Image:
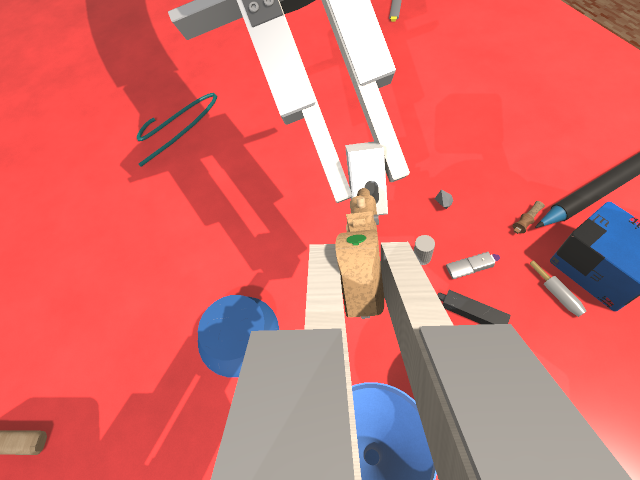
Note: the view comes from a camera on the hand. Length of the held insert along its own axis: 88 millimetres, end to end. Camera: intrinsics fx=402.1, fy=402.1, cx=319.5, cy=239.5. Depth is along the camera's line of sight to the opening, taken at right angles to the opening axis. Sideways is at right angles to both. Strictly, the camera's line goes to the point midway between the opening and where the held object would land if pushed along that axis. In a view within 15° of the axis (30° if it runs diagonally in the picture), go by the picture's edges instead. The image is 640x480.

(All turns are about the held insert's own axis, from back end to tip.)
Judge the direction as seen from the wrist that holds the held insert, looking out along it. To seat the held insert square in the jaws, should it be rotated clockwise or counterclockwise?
Clockwise
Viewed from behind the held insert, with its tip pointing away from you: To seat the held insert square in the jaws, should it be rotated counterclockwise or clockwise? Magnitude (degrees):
Clockwise, 7°
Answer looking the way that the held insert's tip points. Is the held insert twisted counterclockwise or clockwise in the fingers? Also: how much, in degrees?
Counterclockwise, 7°
